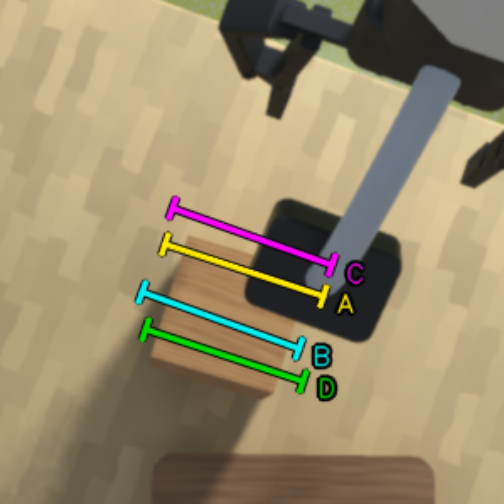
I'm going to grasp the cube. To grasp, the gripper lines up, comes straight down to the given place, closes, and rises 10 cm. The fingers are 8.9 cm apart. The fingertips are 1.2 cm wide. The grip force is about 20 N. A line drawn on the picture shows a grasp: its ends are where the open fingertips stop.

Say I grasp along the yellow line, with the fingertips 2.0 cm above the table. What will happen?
It's held firmly, and lifts cleanly.
